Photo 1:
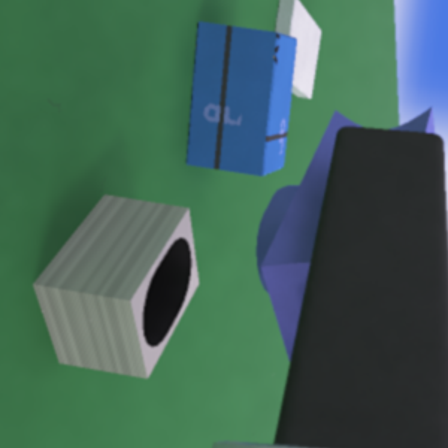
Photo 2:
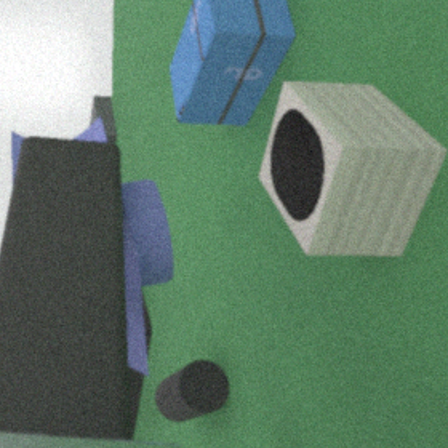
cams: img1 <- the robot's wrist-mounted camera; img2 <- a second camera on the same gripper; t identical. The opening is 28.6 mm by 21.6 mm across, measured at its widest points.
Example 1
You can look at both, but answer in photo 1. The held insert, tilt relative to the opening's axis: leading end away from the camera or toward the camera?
away

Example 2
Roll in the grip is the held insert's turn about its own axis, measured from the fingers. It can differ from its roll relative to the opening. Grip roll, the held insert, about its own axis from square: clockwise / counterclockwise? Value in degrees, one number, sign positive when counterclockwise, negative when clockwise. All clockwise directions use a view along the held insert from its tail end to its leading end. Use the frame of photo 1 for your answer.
1

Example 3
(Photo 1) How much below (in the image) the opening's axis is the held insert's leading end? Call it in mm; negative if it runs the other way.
-15.5

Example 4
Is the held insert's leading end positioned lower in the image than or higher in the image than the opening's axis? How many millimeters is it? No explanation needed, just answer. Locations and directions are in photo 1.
higher, 15.5 mm

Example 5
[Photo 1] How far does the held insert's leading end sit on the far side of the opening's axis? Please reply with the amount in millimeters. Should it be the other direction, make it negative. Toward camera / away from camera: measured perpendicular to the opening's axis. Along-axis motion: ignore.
-12.2

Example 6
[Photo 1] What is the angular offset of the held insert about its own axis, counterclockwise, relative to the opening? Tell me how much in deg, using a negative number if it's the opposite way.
-1

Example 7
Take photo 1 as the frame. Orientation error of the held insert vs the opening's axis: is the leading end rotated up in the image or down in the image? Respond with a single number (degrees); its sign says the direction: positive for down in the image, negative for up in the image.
8

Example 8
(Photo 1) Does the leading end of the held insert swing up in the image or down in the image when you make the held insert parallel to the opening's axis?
up
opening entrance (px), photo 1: (168, 291)
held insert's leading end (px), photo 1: (278, 240)
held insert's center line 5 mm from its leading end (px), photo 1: (299, 240)
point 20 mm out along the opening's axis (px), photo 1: (249, 304)
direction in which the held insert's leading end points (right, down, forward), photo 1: [-0.98, 0.00, 0.20]
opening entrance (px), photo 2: (294, 164)
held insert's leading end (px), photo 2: (162, 229)
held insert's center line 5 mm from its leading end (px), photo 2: (141, 232)
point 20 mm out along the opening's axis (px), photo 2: (207, 162)
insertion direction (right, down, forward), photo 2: [0.99, 0.01, 0.12]
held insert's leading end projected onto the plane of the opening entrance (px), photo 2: (270, 230)
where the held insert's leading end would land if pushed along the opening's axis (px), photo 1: (162, 222)

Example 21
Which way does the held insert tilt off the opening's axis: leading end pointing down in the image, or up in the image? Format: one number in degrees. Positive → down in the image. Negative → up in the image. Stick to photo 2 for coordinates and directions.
-10
